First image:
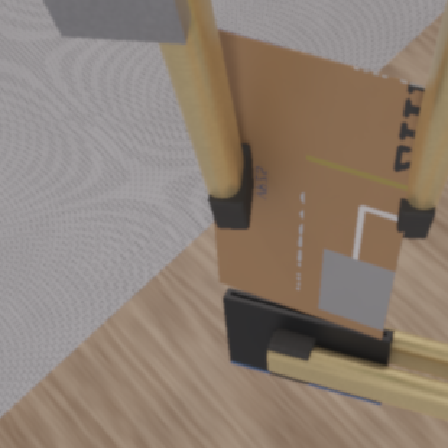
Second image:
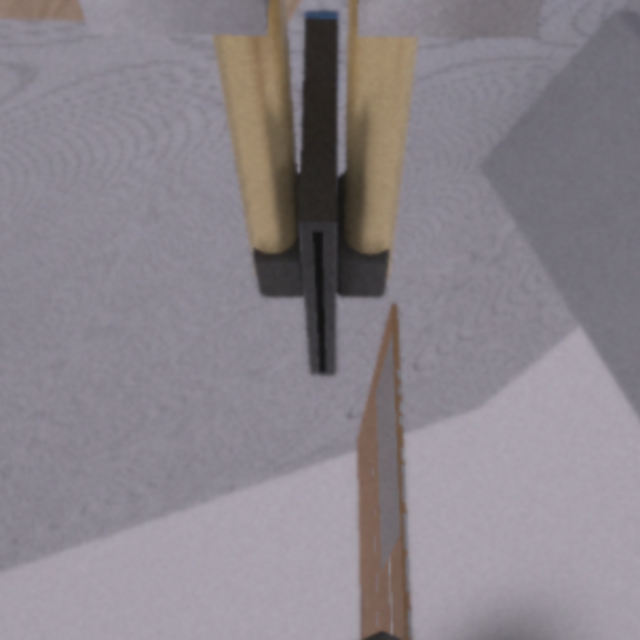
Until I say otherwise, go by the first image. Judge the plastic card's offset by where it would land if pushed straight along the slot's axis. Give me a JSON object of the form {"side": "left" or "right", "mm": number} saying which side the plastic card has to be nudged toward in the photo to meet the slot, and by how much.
{"side": "right", "mm": 2.7}
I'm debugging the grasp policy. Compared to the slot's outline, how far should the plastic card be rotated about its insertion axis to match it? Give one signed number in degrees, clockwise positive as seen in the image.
-4°
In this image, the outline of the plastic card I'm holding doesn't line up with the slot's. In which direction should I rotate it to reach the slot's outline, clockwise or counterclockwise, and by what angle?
Counterclockwise, 4°.
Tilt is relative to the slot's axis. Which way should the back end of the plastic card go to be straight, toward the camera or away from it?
Away from the camera, by 2°.
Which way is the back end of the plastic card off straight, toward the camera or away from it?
Toward the camera, by 2°.
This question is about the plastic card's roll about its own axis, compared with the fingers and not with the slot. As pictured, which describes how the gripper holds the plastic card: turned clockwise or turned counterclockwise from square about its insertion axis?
It's held turned clockwise from square.
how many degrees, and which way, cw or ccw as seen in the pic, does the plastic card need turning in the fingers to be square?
19° ccw
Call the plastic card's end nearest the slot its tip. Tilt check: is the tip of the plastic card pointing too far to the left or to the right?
left
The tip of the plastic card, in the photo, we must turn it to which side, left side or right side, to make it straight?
right
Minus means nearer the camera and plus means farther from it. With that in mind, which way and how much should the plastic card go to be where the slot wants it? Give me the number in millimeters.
+8.1 mm
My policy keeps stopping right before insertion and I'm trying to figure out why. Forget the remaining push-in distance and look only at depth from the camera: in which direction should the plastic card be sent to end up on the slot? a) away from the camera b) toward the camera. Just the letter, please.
a
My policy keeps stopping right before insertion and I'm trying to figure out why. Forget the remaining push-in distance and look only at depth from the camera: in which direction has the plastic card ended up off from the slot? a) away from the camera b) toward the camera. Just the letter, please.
b
